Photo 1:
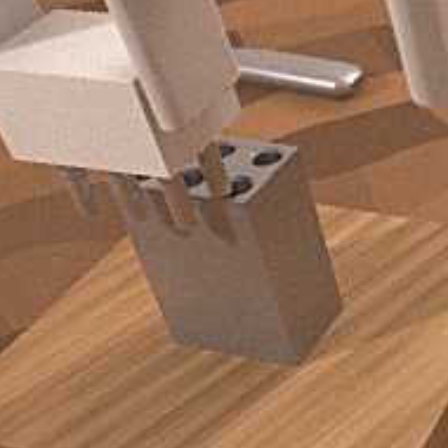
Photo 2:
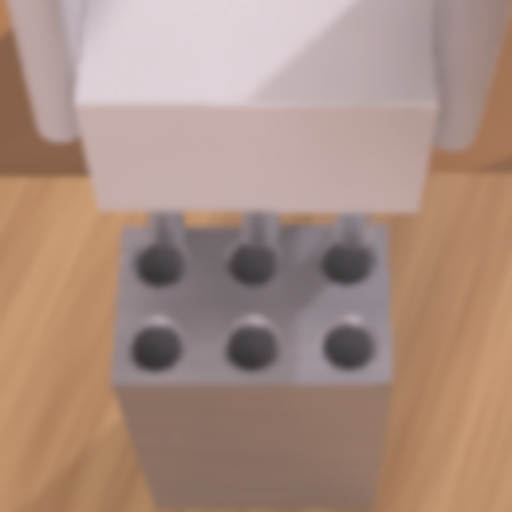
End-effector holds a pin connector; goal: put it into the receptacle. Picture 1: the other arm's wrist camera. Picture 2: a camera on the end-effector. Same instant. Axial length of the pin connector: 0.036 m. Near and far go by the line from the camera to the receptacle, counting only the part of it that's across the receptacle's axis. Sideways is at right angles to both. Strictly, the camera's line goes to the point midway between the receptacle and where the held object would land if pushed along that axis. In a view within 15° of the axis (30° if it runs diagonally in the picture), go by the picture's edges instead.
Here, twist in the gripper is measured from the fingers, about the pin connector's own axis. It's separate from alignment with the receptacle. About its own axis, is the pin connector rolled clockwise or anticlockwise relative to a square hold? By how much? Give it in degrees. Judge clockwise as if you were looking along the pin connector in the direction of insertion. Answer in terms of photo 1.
0 degrees

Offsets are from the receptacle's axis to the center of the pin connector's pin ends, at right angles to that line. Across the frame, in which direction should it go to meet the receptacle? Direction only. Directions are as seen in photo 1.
right

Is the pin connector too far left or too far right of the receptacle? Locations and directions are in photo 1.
left

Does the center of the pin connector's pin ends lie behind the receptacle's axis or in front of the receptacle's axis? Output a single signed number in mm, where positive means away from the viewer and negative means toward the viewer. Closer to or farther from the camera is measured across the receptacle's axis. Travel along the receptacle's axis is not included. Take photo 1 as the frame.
-10.7

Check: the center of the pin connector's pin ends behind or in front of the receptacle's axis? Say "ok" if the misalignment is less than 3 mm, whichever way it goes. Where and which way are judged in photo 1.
in front

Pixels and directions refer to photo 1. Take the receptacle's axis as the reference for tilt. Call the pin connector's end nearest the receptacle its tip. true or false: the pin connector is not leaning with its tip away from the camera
true

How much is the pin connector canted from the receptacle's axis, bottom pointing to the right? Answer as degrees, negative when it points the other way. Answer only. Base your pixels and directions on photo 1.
1
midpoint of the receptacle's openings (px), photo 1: (204, 163)
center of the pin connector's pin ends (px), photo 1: (156, 200)
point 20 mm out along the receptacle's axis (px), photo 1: (175, 82)
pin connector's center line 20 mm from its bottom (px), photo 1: (122, 116)
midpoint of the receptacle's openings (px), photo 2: (252, 302)
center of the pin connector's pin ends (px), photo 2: (260, 193)
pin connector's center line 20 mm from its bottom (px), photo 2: (259, 99)
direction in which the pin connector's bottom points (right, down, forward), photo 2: [0.00, 0.40, 0.92]
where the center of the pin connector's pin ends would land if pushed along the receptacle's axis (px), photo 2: (260, 196)
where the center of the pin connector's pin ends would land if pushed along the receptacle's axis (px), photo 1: (157, 203)

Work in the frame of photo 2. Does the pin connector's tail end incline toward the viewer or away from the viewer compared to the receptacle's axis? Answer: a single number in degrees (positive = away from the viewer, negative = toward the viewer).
-1
